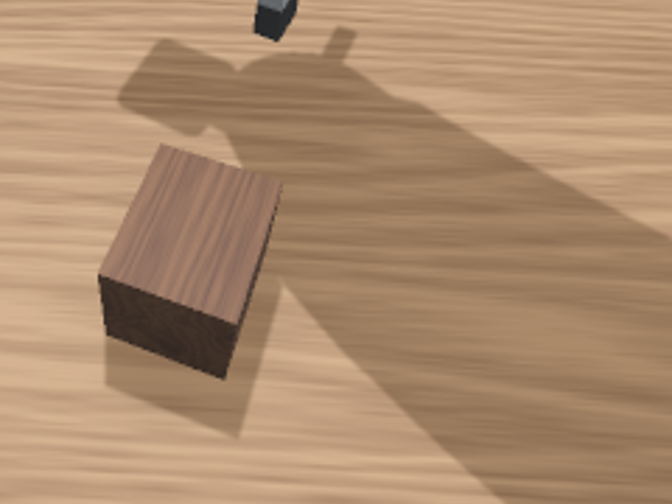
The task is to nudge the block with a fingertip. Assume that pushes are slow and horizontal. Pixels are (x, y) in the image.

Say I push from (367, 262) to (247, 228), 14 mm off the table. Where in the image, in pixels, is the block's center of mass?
(192, 260)

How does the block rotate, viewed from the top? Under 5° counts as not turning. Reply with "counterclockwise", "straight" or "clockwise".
counterclockwise
